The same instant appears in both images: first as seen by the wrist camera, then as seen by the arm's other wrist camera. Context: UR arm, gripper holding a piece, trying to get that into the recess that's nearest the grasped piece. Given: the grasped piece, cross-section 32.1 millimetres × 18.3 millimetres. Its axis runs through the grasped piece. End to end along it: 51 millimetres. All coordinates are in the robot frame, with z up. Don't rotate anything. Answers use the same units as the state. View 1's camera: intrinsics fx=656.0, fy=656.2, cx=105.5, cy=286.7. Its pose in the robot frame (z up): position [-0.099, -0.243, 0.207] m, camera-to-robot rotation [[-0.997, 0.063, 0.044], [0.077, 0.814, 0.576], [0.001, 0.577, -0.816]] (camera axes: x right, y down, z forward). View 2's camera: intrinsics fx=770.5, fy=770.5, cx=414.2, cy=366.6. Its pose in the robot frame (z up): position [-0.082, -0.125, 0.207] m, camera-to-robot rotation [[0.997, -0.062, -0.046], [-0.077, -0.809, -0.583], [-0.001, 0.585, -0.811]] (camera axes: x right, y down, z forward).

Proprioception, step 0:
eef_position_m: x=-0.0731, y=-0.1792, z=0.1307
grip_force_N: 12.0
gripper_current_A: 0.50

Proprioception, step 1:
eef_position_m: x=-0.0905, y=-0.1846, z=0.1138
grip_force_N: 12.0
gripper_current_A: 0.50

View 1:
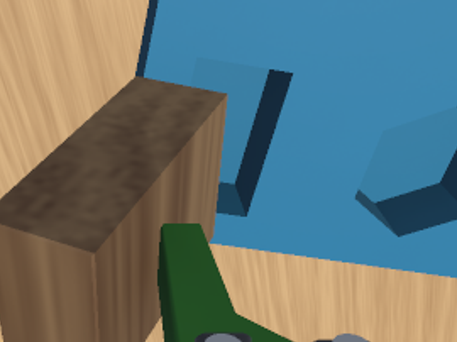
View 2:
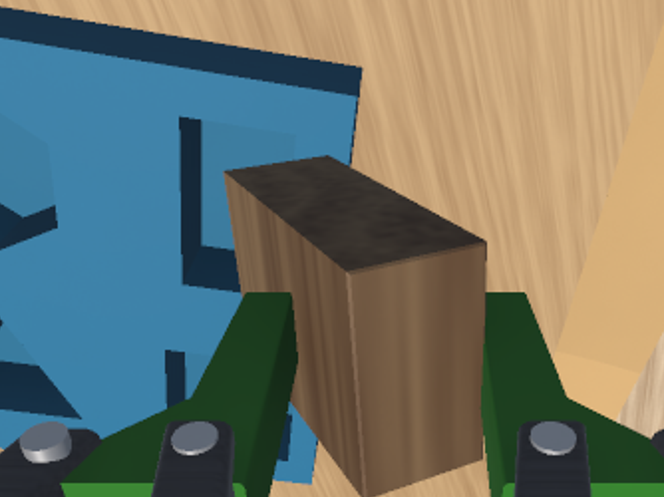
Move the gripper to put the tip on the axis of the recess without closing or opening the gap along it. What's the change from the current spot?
x=-0.0111, y=0.0026, z=0.0000
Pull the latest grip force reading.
12.0 N
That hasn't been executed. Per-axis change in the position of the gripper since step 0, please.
x=-0.0174, y=-0.0054, z=-0.0169
